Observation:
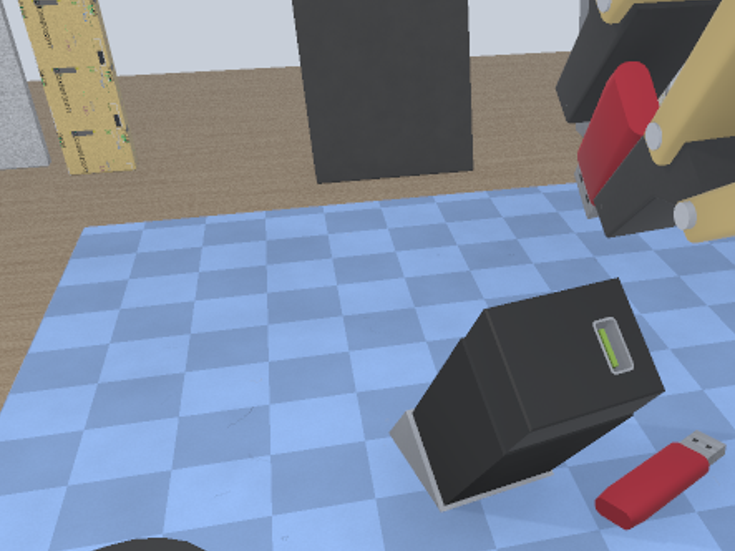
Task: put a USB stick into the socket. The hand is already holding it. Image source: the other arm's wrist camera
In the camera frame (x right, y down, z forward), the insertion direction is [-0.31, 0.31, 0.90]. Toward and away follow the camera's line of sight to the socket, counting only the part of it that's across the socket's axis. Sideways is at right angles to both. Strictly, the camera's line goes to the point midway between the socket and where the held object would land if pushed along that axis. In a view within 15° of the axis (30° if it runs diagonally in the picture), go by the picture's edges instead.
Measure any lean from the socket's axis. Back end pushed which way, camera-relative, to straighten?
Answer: Away from the camera.
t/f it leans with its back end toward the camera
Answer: true
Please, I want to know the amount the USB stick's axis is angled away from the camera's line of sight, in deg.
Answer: 22°
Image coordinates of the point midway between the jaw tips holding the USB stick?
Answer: (621, 155)
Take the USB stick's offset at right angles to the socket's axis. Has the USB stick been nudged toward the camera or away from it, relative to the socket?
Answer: Away from it
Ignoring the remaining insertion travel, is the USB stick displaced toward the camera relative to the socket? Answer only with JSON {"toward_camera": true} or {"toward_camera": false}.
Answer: {"toward_camera": false}
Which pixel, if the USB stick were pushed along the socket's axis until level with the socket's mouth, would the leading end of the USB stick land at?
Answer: (582, 202)
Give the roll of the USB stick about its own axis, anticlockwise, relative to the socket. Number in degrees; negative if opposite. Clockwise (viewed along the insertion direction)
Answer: -3
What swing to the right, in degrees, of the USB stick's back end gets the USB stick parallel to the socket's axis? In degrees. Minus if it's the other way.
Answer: 1
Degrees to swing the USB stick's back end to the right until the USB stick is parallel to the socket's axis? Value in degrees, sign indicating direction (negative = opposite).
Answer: 1
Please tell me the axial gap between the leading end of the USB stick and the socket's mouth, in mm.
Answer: 4.0 mm
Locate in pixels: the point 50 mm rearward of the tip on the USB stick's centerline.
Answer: (637, 101)
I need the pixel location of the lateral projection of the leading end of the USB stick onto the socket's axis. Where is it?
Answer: (620, 339)
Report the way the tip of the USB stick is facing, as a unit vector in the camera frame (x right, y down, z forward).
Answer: [-0.10, 0.11, 0.99]
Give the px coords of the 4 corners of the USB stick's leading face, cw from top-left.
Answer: (573, 173), (590, 169), (604, 215), (587, 219)
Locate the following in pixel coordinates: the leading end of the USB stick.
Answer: (589, 194)
